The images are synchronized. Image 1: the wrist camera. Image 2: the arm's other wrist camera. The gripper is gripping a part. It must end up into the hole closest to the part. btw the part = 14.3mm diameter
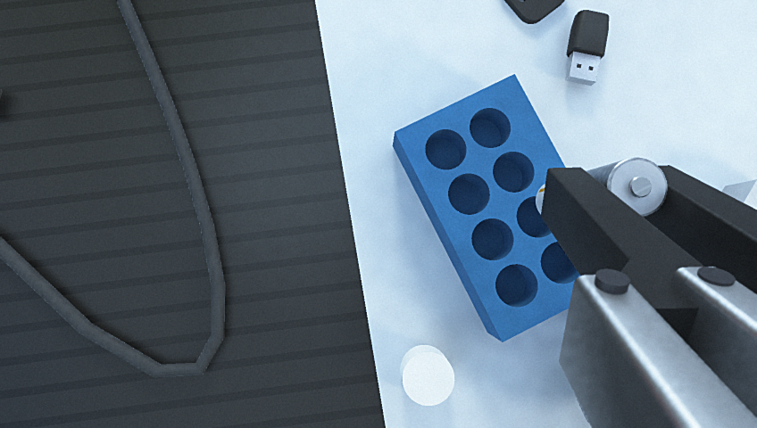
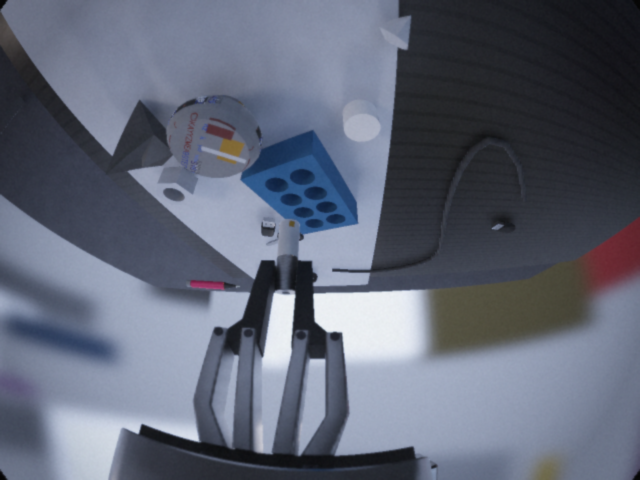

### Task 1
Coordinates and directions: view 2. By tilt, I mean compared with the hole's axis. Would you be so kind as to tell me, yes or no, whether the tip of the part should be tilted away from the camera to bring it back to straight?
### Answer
No
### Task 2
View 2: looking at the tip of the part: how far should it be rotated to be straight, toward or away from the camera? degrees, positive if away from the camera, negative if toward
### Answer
-4°
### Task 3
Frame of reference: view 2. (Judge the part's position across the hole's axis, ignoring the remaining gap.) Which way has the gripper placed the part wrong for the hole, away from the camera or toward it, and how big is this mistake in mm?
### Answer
Away from the camera, 3.8 mm.
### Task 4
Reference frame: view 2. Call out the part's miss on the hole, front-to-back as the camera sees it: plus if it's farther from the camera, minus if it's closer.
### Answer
+3.8 mm
